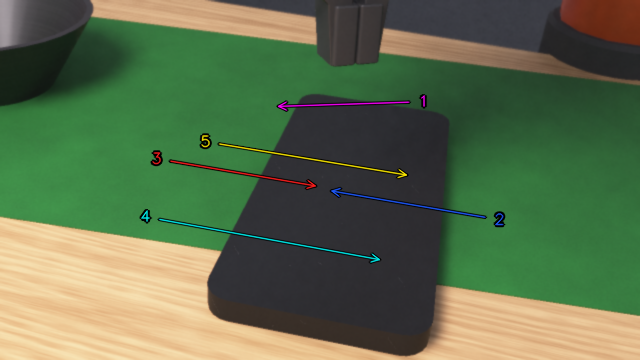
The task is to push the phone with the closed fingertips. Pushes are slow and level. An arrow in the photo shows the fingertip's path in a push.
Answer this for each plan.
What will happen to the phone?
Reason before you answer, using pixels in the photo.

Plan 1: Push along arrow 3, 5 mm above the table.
Center of mass: (350, 194)
Path: (170, 161) to (315, 185)
Looking along the push, its line passes 1 mm left of the center of mass.
That leaves almost no lever to turn it.
Answer: It slides along with almost no turn.
